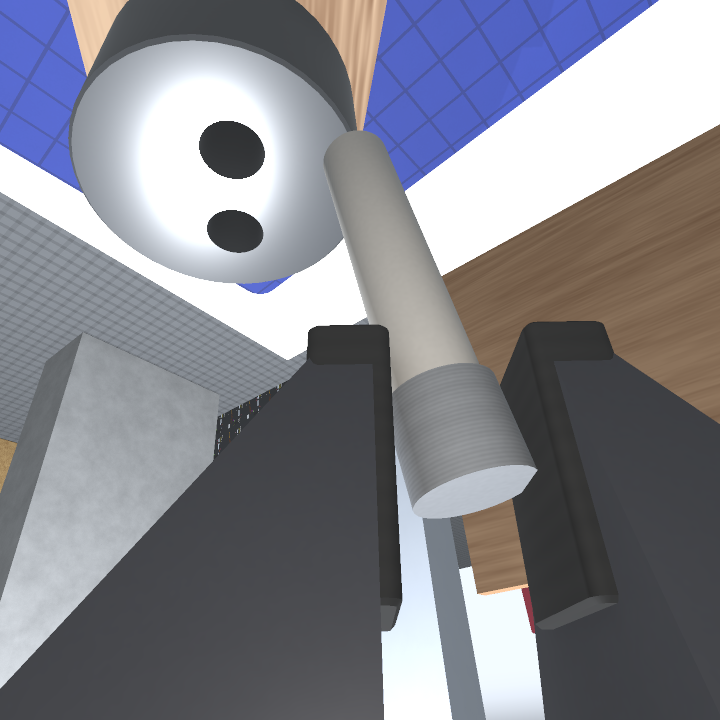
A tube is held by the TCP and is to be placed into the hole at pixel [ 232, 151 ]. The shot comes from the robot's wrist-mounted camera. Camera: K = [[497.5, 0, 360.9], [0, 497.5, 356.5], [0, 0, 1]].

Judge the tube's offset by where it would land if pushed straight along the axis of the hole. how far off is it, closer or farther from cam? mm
closer, 8.1 mm

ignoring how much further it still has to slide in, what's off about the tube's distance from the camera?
it's too close

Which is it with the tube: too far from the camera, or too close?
Too close to the camera, 8.1 mm.

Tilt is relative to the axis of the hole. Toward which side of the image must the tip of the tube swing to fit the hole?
Right

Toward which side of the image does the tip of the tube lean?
Left

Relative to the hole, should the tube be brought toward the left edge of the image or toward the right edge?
It should be brought toward the left edge.

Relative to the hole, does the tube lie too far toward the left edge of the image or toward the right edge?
It lies too far toward the right edge.
